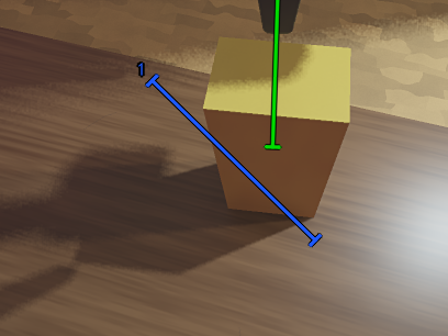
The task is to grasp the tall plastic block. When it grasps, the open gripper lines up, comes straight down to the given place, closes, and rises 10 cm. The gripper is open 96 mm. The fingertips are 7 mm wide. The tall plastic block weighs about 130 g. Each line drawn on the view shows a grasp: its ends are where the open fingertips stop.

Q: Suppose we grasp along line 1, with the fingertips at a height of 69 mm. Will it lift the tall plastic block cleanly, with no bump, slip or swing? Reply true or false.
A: false
